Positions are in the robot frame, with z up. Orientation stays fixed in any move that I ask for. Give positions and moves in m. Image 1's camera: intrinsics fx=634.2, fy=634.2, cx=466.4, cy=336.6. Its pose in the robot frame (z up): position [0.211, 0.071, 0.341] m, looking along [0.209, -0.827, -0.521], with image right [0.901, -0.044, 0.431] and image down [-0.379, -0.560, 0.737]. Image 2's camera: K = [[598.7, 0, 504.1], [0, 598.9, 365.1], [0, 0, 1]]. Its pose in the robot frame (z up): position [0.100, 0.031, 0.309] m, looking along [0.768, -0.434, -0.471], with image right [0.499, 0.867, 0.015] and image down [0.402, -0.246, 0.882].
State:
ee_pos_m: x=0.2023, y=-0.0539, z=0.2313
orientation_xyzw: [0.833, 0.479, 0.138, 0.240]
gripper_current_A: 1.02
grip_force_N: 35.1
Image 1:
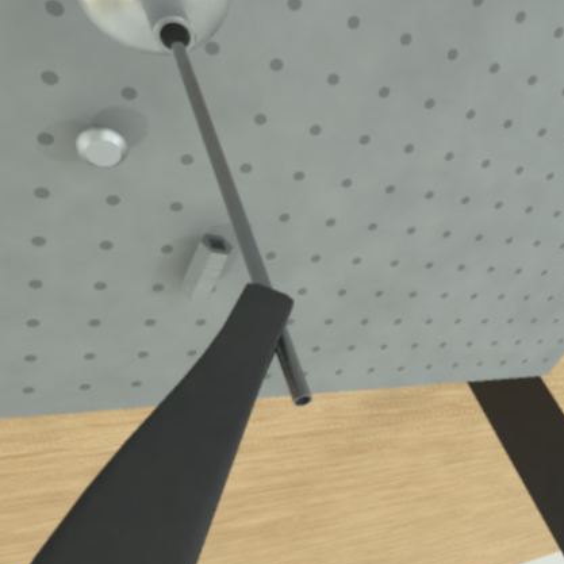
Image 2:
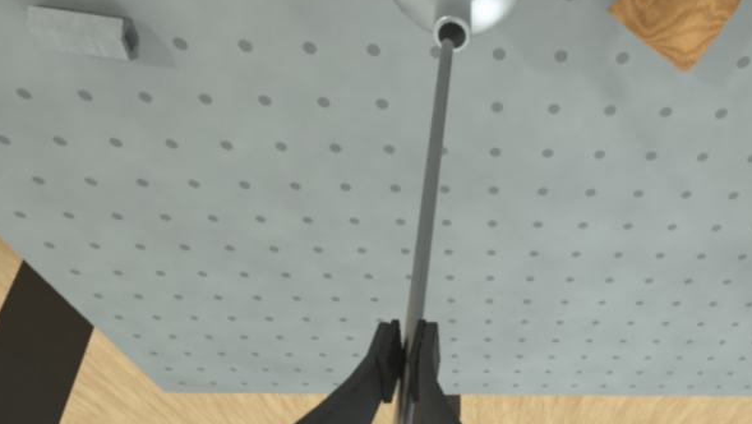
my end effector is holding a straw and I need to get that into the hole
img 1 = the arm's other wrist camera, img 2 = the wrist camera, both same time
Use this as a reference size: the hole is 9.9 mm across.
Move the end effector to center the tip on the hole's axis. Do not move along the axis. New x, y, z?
x=0.2028, y=-0.0525, z=0.2313

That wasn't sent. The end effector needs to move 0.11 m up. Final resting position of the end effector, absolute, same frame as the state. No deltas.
x=0.2023, y=-0.0539, z=0.3413
